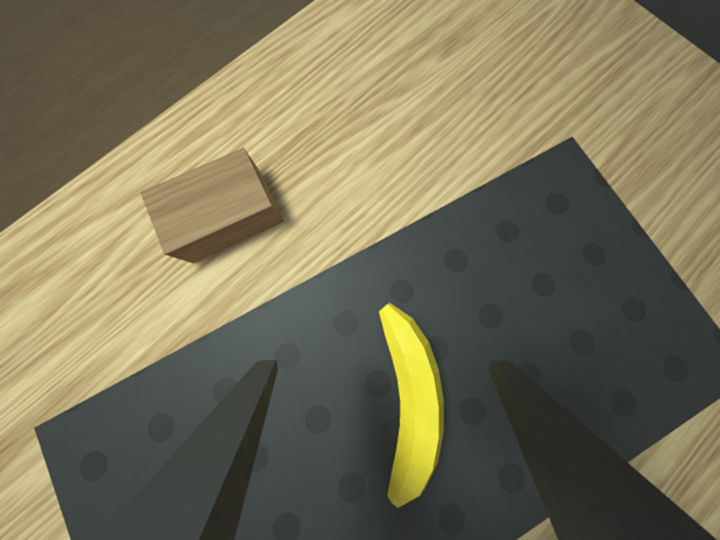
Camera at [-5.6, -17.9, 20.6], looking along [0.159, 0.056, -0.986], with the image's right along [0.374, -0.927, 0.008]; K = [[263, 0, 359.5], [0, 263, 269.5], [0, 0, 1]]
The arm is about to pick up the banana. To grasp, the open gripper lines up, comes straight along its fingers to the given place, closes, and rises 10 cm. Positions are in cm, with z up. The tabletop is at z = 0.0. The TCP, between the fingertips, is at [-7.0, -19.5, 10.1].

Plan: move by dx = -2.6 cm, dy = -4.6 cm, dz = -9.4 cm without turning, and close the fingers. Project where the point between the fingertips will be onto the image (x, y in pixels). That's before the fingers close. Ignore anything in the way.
[417, 400]

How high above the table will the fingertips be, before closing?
0.7 cm

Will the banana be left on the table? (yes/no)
no

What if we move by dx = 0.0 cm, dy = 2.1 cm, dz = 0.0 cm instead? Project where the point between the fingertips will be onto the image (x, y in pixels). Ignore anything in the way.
[332, 343]

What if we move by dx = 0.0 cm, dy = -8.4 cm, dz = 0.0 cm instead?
[600, 455]
